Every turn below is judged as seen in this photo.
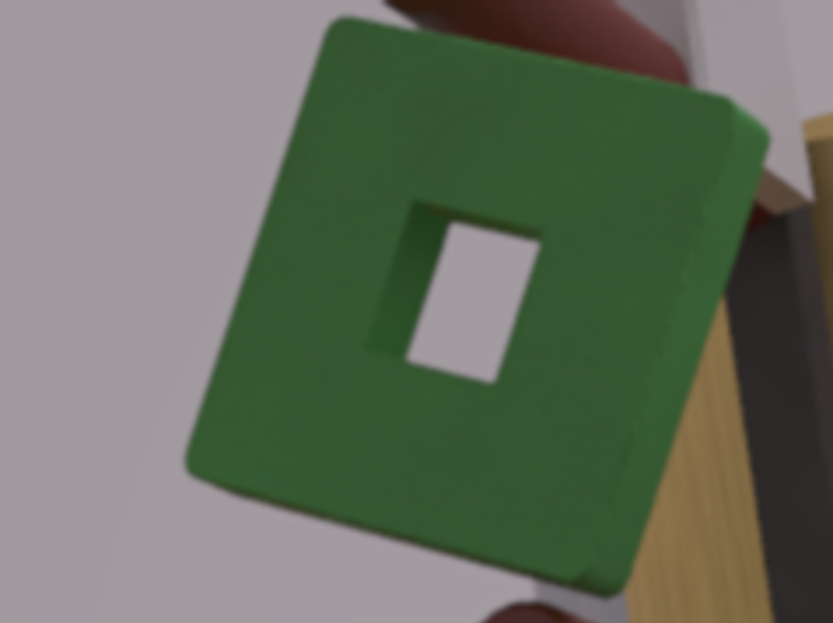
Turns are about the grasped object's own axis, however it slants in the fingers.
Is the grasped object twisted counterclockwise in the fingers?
No
